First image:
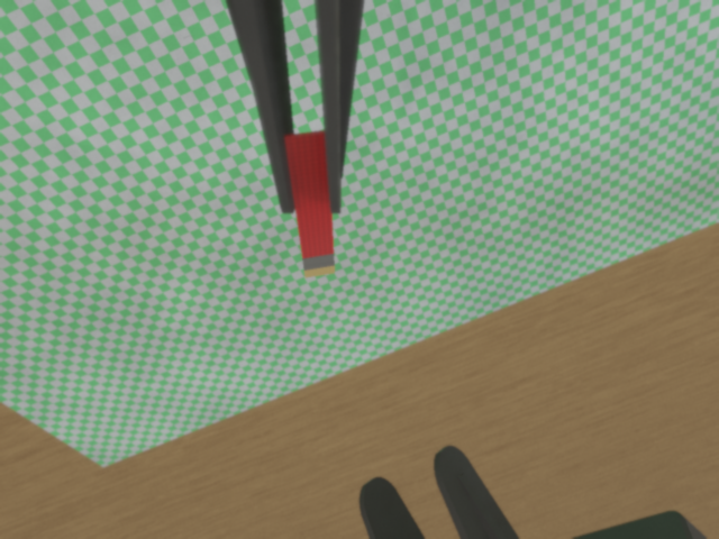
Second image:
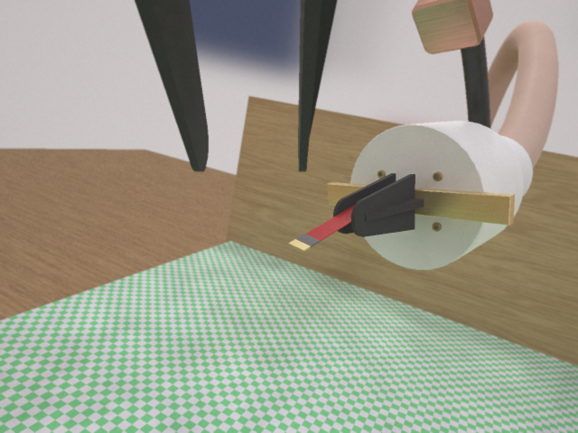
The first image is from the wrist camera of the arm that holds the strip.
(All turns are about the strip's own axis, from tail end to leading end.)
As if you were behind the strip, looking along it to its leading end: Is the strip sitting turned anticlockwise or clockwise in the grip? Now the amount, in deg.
anticlockwise, 11.8°

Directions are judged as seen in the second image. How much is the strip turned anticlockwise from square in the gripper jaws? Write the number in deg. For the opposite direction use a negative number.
-11.8

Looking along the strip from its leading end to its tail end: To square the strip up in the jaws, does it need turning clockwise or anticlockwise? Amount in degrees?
anticlockwise, 11.8°
